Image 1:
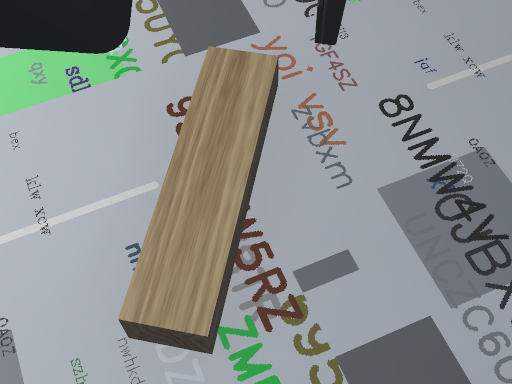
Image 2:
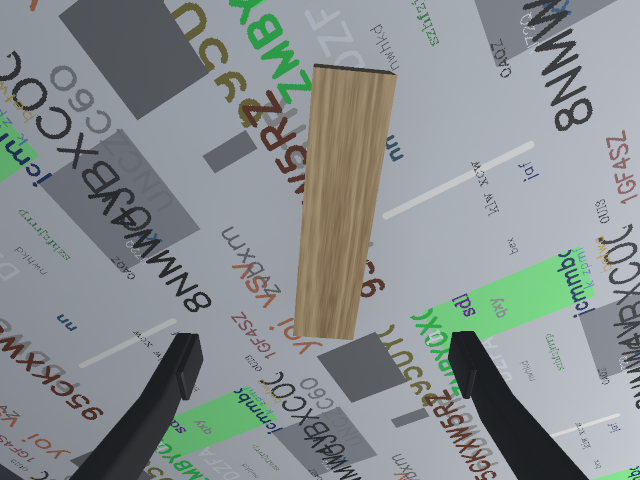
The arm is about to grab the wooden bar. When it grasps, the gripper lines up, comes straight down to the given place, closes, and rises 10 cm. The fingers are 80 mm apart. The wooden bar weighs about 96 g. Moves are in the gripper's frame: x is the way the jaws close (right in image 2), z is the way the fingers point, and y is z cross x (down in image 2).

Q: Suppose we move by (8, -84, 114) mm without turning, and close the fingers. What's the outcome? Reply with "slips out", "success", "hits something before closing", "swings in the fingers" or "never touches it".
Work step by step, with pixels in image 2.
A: Open fingertips: (255, 44) and (423, 42)
Their height above the table: 16 mm
Way in: clear.
Between the pads: nothing. They close 4 mm to the side of it.
Answer: never touches it
